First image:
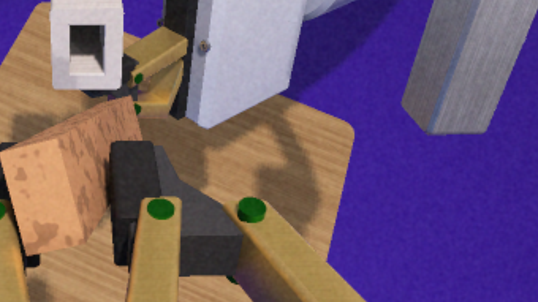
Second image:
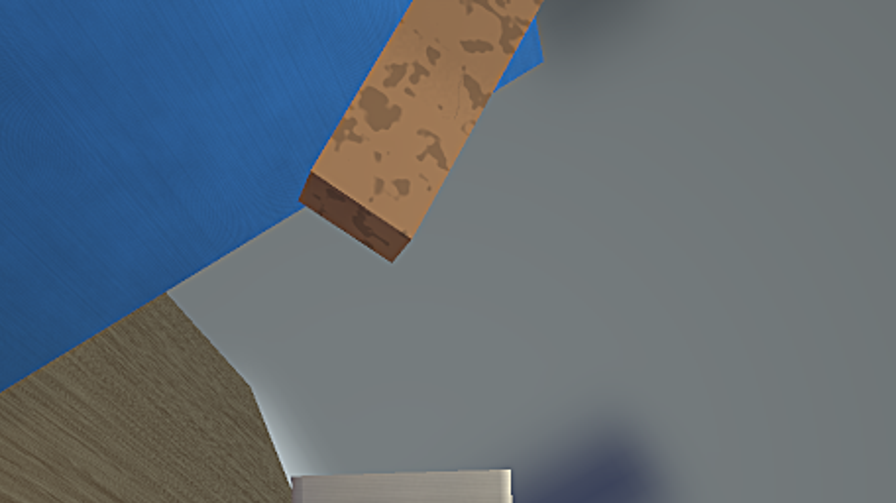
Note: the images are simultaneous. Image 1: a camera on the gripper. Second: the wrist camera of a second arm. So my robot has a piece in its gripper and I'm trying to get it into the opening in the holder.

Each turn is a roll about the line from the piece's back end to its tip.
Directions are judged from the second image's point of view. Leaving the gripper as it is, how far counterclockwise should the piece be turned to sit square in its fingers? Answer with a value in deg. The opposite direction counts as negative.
14
